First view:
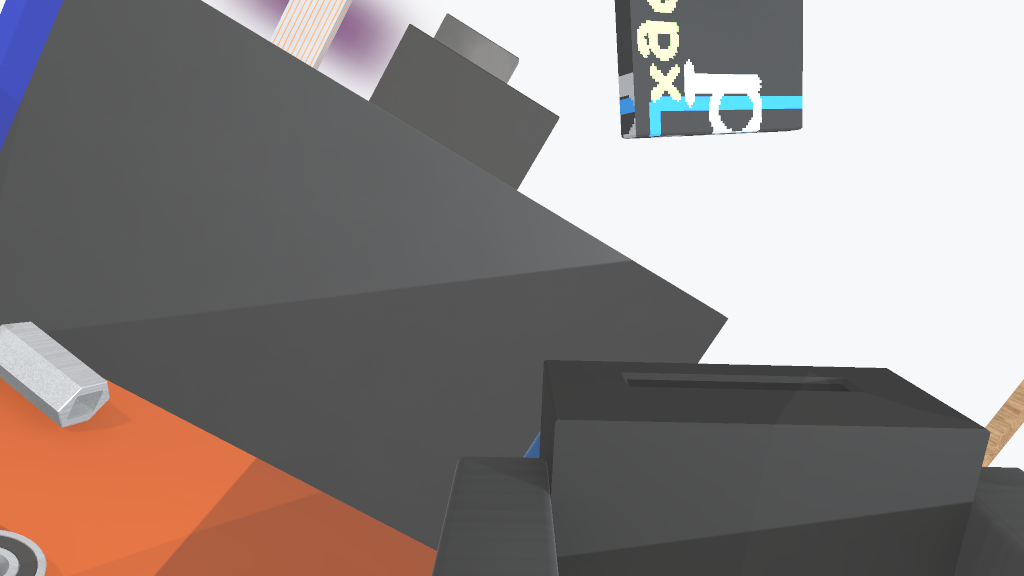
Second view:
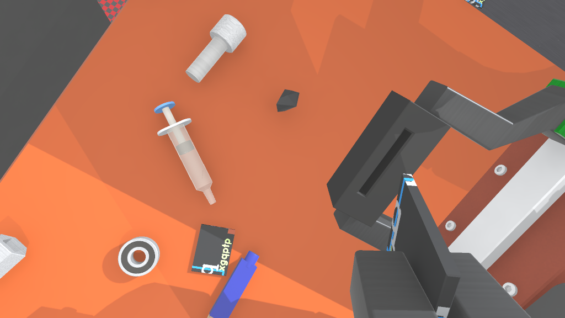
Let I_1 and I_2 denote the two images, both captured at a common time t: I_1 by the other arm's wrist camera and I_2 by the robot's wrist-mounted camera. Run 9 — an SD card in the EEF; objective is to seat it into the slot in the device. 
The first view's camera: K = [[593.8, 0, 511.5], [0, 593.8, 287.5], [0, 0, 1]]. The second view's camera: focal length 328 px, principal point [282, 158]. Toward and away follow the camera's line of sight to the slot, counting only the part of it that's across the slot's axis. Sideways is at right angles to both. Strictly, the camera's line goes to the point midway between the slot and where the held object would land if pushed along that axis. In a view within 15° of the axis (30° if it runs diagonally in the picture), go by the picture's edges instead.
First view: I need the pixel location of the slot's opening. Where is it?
[739, 381]
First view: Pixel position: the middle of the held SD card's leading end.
[718, 133]
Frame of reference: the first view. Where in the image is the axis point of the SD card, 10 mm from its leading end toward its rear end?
[716, 32]
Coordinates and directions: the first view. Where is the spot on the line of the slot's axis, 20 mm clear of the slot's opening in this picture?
[764, 201]
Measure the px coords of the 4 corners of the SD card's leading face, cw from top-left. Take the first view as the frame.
[621, 139], [636, 136], [802, 129], [785, 131]
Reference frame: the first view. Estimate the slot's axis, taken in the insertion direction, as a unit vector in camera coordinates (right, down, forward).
[-0.03, 0.97, 0.25]
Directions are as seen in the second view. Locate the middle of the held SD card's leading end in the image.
[397, 216]
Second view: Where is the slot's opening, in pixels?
[384, 164]
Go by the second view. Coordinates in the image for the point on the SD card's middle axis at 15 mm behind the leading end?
[411, 258]
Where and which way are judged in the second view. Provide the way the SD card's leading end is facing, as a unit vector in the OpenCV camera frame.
[0.13, -0.42, 0.90]
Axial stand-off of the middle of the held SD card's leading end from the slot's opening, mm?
26.6 mm
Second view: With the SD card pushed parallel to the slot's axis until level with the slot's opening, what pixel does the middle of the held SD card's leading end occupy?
[370, 172]
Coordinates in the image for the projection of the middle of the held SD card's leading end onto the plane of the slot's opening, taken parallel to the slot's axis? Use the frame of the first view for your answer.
[691, 373]
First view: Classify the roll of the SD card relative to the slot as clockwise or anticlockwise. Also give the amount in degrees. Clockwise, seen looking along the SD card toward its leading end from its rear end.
anticlockwise, 28.3°
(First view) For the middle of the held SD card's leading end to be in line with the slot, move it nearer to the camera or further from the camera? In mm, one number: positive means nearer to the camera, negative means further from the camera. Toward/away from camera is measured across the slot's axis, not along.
+0.3
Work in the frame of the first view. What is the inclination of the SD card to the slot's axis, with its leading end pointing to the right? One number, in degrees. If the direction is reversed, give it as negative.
+7.7
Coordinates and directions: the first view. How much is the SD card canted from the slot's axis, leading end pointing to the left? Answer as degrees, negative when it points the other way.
-7.7
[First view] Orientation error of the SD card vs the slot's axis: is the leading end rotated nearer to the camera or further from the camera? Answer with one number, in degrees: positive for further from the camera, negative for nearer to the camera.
-2.0
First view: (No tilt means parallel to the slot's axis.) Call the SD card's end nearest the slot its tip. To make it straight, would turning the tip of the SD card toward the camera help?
No
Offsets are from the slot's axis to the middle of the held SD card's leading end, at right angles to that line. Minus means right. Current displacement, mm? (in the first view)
5.2 mm
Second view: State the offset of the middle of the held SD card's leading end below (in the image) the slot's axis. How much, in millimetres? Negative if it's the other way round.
+3.0
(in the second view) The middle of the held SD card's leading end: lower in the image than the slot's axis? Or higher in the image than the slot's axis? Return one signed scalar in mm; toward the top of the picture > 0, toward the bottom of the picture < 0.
-3.0
